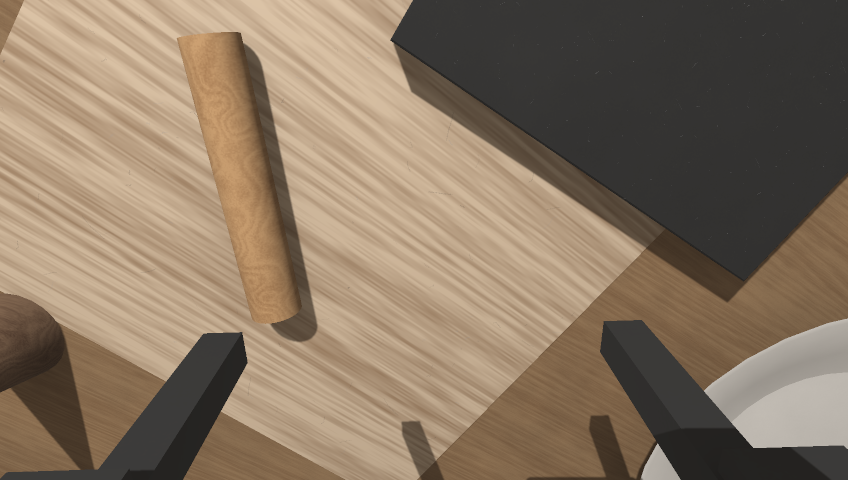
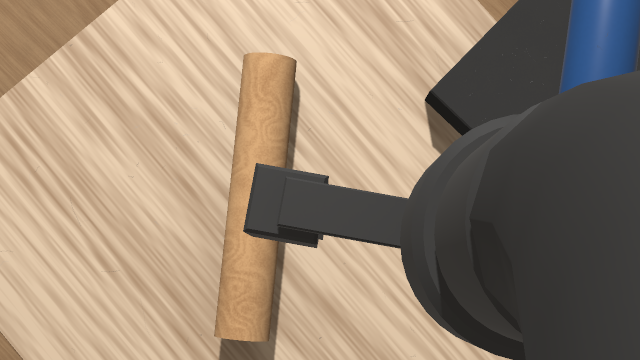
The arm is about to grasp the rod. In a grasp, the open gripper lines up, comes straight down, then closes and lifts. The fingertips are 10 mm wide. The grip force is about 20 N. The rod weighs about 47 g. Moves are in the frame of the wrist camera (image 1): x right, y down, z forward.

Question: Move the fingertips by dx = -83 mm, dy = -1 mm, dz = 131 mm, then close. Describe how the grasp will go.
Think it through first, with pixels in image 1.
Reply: Open fingertips: [182, 290] and [360, 285]
Their height above the table: 9 mm
Way in: clear.
The fingers overlap it by 18 mm from their tips.
Width at the pads: 27 mm
Once gripped, the pads press on it head-on.
Weight: about 47 g
Center of mass: [246, 187], 58 mm horizontally from the middle of where it's gripped
The pads can hold that.
Answer: It's held firmly, and lifts cleanly.

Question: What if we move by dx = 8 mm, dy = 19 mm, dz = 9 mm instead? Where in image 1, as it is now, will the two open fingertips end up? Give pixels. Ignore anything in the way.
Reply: [285, 405] and [617, 394]

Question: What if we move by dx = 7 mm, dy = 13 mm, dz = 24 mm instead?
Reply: [295, 371] and [595, 362]
